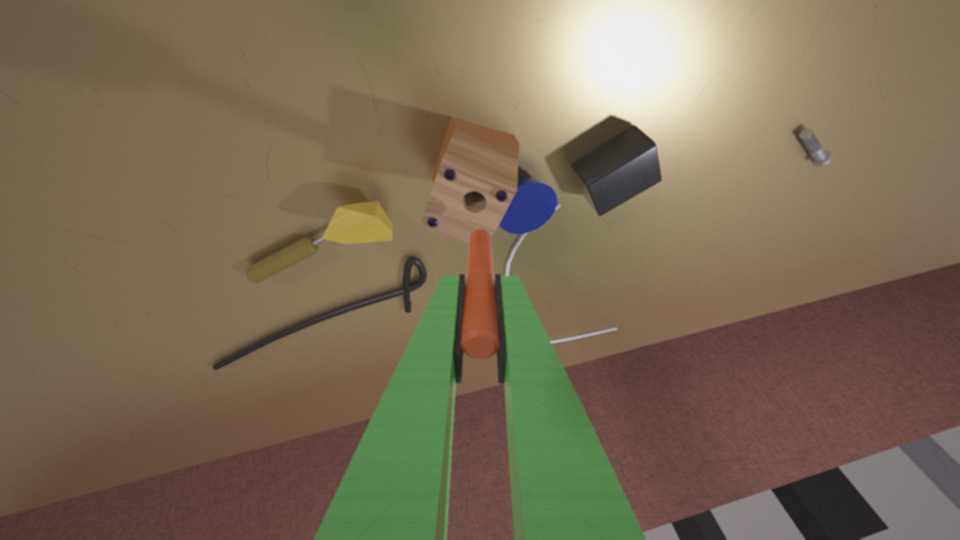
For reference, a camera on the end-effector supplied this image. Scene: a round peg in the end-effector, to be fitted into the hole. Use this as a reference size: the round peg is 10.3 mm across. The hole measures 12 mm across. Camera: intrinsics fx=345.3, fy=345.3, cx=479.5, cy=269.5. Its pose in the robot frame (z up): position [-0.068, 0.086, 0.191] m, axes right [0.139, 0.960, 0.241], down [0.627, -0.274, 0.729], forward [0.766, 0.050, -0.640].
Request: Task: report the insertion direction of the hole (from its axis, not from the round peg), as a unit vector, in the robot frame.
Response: [0.18, 0.31, -0.93]

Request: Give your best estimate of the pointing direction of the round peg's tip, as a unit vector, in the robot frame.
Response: [0.42, 0.16, -0.89]

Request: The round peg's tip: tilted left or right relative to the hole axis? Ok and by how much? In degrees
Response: Left, 3°

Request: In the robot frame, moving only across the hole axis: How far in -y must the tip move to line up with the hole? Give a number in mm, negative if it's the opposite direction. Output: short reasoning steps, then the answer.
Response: Move right ≈ -6.0 mm, along [0.28, 0.89, 0.35]
Move away from the camera ≈ -12.0 mm, along [0.94, -0.33, 0.07]
y: -6.0 × 0.89 + -12.0 × -0.33 = -1.4 mm
Answer: +1.4

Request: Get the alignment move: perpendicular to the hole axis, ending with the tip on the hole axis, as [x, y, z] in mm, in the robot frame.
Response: [-12.9, -1.4, -3.0]

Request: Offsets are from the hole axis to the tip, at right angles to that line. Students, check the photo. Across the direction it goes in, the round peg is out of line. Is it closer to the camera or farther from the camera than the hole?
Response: Farther

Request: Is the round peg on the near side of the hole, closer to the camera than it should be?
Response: No

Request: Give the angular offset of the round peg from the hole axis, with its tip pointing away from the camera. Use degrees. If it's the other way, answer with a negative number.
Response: +16

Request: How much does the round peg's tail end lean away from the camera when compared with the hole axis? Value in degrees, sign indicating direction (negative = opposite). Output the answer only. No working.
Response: -16
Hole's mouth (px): (474, 202)
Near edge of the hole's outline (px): (476, 191)
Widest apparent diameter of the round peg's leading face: 16 px
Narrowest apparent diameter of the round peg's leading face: 15 px
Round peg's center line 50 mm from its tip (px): (479, 287)
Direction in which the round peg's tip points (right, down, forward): [0.00, -0.43, 0.90]
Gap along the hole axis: 11.6 mm
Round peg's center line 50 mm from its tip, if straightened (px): (467, 315)
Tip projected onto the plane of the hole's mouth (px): (482, 224)
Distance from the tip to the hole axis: 13.4 mm
